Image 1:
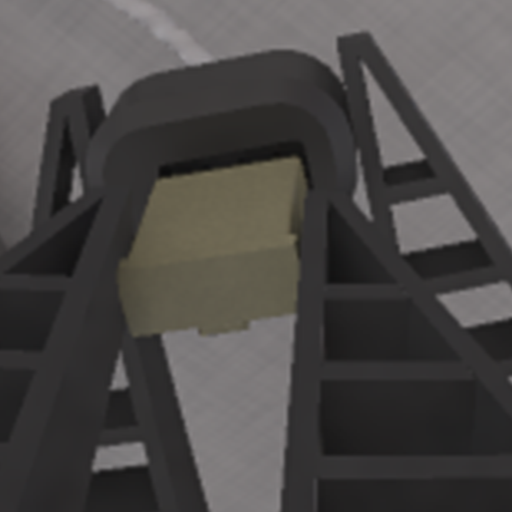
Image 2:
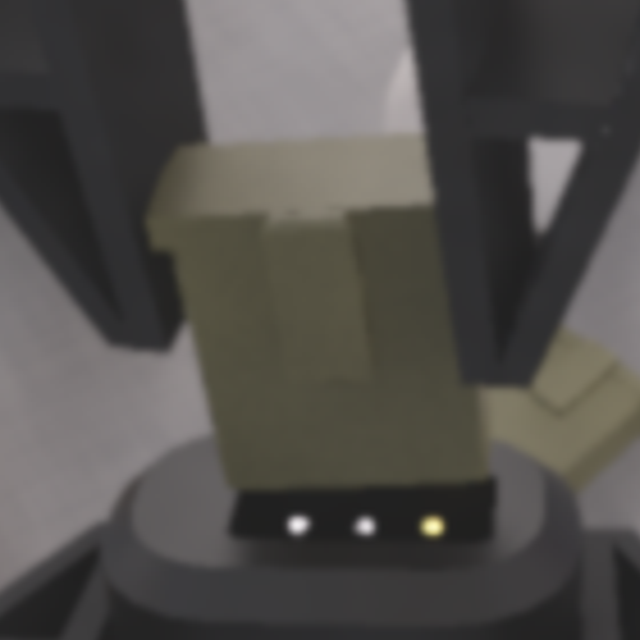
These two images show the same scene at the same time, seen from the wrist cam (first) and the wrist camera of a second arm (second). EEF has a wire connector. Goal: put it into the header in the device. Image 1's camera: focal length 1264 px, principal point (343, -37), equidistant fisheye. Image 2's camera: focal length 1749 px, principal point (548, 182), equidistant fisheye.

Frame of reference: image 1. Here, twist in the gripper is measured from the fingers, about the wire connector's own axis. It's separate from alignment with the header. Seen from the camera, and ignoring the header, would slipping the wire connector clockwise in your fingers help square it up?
Yes
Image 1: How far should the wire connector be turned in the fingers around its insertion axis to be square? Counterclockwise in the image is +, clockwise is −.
-11.7°
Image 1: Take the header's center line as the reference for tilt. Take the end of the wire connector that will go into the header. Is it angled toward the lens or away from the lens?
Toward the lens
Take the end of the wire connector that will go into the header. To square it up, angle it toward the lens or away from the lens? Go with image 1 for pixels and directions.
Away from the lens
